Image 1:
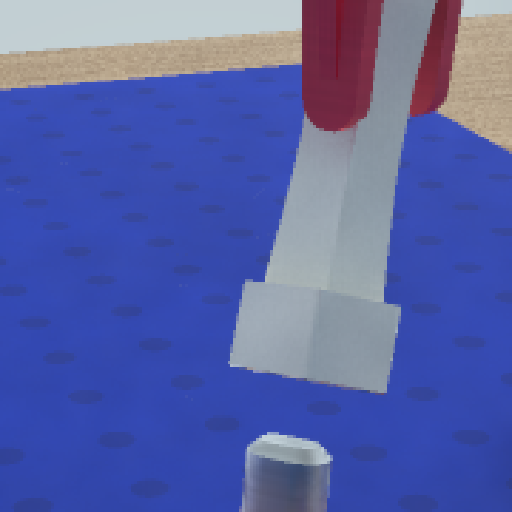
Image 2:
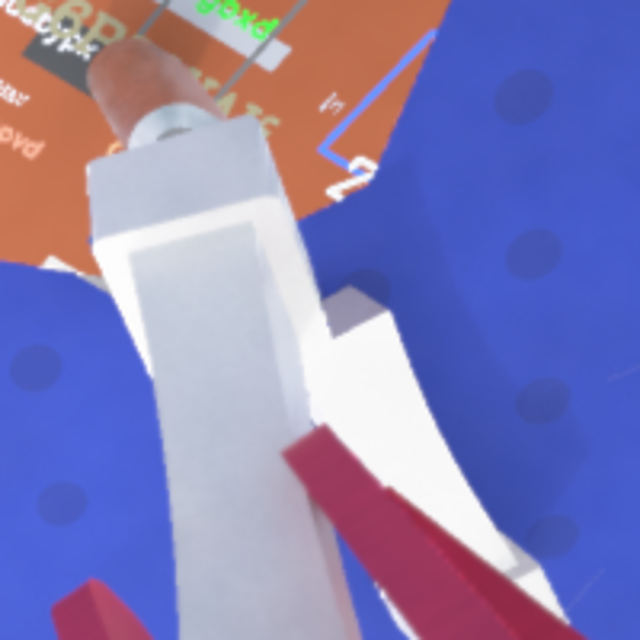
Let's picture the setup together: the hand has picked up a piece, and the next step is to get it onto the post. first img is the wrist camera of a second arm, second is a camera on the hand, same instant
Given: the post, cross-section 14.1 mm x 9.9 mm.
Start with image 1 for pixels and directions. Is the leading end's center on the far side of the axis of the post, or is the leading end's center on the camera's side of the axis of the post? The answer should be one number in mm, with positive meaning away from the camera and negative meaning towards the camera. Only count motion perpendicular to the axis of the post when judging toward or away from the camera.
+2.2
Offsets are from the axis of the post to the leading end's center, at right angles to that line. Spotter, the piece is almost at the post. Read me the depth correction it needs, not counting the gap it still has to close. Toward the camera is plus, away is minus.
+2.2 mm
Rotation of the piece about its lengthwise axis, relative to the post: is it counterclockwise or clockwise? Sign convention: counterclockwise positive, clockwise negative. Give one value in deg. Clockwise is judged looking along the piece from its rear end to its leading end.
-32
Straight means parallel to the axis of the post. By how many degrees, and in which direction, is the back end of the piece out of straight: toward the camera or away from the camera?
12°, away from the camera
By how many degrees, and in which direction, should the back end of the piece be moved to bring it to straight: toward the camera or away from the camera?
12°, toward the camera
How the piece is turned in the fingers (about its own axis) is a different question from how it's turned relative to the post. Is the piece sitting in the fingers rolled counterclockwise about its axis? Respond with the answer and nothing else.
No
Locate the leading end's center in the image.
(306, 380)
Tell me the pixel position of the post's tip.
(290, 441)
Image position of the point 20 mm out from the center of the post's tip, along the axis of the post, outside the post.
(302, 319)
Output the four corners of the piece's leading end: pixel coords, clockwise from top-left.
(225, 365), (307, 379), (388, 395), (304, 380)
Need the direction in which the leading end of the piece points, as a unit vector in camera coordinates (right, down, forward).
[-0.18, 0.98, 0.06]
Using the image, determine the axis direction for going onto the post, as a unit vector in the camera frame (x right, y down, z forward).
[-0.08, 0.96, 0.27]
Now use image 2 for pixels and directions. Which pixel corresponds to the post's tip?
(193, 160)
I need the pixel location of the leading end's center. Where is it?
(197, 212)
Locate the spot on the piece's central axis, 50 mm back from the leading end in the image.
(271, 604)
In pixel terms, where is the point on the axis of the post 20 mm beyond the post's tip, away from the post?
(249, 241)
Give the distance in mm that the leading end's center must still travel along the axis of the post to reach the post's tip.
9.8 mm
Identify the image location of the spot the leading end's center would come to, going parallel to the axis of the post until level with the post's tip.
(173, 174)
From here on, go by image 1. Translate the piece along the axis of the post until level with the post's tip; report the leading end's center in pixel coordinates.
(299, 439)
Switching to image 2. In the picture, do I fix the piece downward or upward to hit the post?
Fix it upward in the picture.
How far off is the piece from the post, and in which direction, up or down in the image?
2.0 mm down
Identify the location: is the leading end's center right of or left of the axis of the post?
Left
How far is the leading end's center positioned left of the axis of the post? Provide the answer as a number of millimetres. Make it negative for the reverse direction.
+1.8
